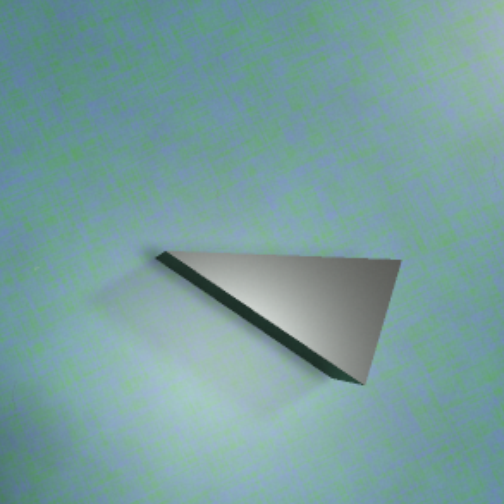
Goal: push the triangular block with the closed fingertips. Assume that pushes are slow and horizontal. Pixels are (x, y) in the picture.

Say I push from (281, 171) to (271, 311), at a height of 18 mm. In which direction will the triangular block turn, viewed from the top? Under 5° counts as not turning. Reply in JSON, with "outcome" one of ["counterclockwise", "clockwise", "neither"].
{"outcome": "counterclockwise"}
